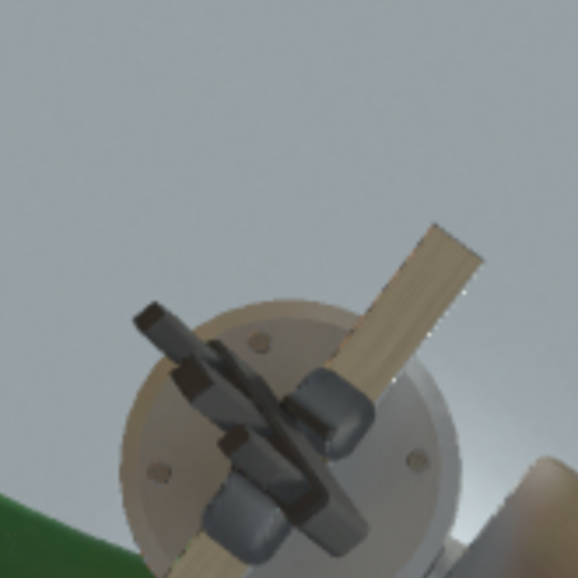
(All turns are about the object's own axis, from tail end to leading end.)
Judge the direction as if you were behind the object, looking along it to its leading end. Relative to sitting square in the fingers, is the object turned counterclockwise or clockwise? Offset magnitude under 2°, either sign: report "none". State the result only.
Counterclockwise
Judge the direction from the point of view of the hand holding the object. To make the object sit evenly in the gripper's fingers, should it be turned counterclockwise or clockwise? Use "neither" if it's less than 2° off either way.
Clockwise
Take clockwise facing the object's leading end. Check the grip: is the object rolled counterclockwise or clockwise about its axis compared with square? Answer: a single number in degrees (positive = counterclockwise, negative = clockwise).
-15.7
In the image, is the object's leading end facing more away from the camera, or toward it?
Toward
